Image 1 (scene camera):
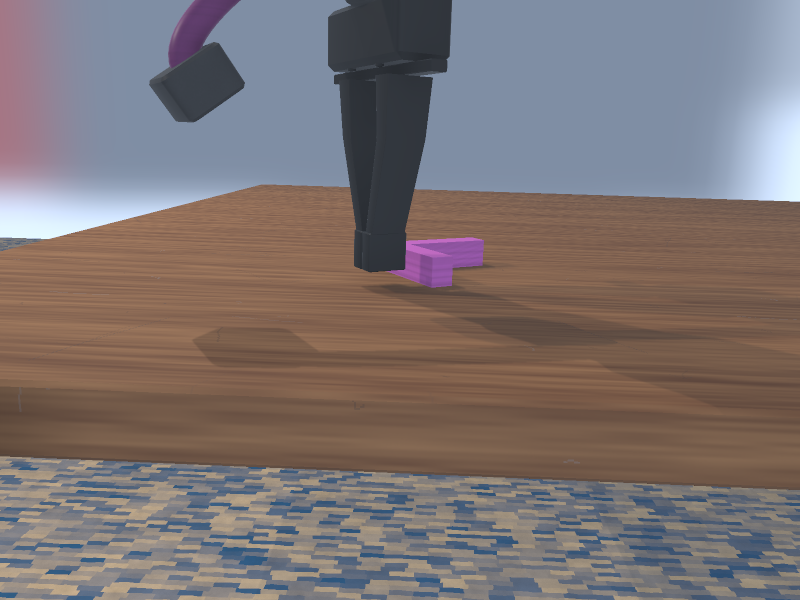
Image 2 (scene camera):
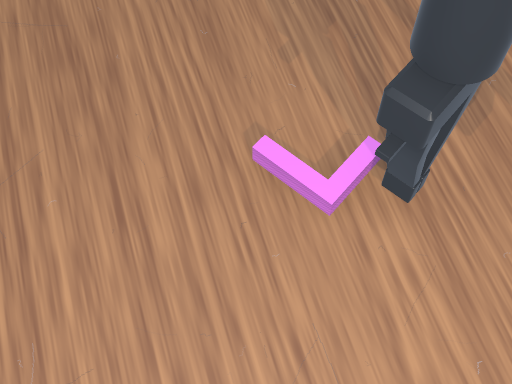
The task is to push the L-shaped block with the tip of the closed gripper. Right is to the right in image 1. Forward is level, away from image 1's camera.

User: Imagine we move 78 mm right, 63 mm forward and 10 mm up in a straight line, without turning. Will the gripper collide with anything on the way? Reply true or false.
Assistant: true
